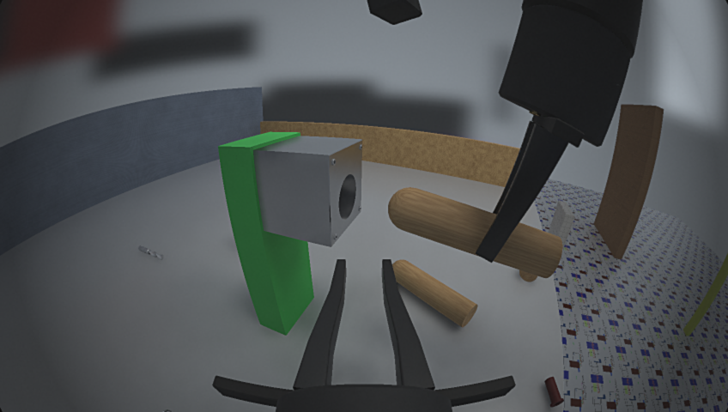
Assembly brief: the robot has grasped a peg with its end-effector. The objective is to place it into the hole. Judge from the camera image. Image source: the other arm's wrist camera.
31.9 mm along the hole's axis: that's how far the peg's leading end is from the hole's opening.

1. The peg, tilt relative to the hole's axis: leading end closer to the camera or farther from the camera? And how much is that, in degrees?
1 degree farther
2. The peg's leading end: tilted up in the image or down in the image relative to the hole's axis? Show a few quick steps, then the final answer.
Leading end at (389, 202)
50 mm back along its center line: (457, 225)
If it were straight, that would be at (460, 213)
The difference has a component of 11.8 px down in the image
At about 1.48 px/mm, that's 11.8 / 1.48 = 8.0 mm
Its tail end leans asin(8.0 / 50) = 9° that way, so its leading end points up in the image
=> Up
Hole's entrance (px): (348, 197)
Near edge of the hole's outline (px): (339, 195)
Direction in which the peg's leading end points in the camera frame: [-0.91, -0.31, 0.29]
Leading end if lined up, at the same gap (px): (389, 203)
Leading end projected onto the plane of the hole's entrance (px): (347, 196)
